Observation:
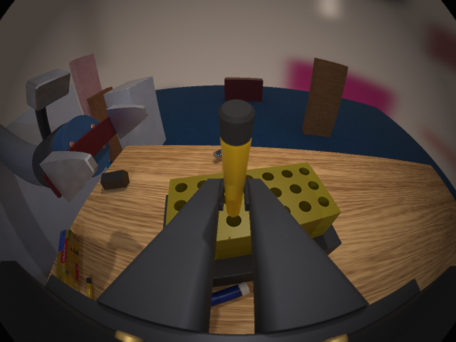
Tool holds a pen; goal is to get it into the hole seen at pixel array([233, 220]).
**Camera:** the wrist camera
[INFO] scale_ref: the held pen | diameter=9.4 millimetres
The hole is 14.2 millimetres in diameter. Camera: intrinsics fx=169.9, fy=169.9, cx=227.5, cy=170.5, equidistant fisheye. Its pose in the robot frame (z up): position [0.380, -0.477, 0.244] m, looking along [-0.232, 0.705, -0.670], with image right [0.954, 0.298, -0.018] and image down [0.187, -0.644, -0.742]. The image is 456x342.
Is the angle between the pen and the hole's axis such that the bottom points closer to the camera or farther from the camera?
Farther

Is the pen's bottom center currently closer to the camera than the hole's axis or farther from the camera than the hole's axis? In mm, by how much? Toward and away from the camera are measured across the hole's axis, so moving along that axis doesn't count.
Closer, 8.8 mm

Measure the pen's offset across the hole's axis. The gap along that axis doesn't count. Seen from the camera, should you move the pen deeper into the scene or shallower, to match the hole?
Deeper

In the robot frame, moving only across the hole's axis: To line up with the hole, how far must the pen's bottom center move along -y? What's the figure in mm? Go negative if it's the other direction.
-8.7

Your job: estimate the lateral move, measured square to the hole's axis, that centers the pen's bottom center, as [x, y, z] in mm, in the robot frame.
[-1.7, 8.7, 0.0]

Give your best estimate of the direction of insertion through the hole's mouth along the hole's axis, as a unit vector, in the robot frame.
[0.00, 0.00, -1.00]

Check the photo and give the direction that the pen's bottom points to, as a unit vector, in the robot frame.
[-0.09, 0.30, -0.95]

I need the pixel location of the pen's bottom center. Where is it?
(233, 217)

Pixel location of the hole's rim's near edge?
(233, 226)

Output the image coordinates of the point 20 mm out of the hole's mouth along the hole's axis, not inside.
(233, 207)

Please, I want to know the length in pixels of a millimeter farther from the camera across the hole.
0.9

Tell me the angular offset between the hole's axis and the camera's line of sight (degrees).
31°

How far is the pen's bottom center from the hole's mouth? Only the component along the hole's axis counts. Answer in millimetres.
18.5 mm

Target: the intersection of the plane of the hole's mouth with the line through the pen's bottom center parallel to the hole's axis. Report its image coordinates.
(232, 228)

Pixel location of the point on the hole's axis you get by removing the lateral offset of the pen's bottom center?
(233, 208)
